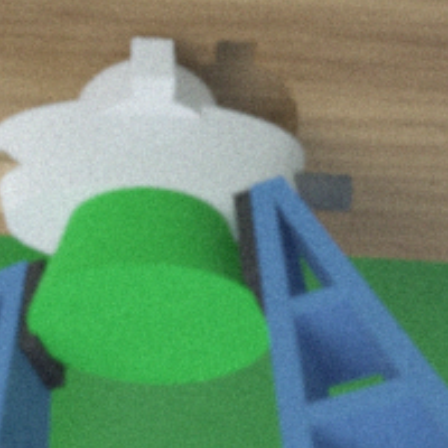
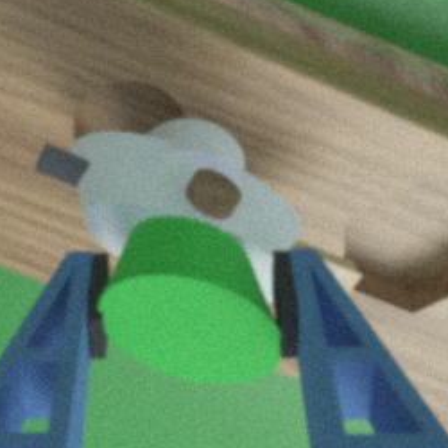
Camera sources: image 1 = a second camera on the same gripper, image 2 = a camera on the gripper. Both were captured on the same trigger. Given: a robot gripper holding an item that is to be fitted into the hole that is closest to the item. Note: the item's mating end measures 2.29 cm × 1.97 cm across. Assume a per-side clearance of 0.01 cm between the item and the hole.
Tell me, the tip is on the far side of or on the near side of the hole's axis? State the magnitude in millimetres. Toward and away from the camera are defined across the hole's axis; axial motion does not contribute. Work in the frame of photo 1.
near side, 2.8 mm

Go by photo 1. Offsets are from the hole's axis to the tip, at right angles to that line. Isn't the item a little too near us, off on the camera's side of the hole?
Yes

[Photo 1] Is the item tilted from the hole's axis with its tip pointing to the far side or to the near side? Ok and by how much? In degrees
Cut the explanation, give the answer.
0°
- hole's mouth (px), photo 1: (226, 123)
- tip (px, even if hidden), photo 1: (145, 118)
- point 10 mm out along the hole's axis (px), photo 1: (232, 164)
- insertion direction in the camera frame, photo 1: [0.07, -0.51, 0.86]
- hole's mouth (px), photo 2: (130, 132)
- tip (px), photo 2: (187, 165)
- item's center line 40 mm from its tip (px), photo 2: (191, 323)
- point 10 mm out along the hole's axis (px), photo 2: (127, 163)
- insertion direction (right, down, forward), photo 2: [0.07, -0.51, 0.86]
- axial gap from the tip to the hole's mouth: 1.4 mm
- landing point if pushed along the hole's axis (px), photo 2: (187, 161)
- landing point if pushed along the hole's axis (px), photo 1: (145, 112)
